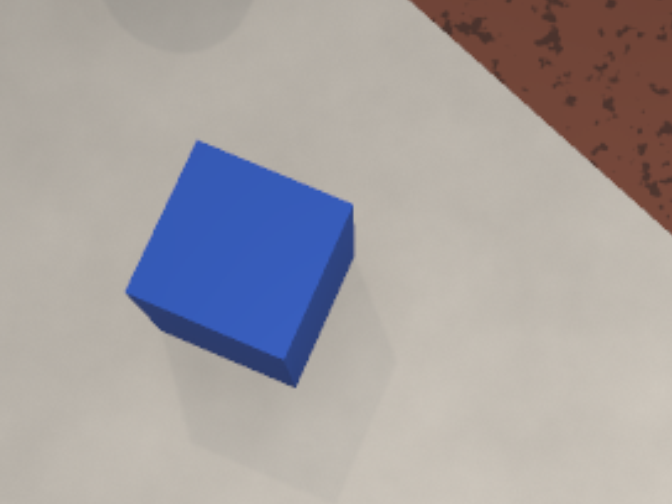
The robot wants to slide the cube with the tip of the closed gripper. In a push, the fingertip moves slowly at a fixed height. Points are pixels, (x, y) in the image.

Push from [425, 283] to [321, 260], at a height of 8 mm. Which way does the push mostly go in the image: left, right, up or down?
left

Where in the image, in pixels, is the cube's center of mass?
[249, 272]

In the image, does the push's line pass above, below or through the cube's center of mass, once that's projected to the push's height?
Above it

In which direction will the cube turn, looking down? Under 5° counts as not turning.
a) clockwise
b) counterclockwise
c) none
b
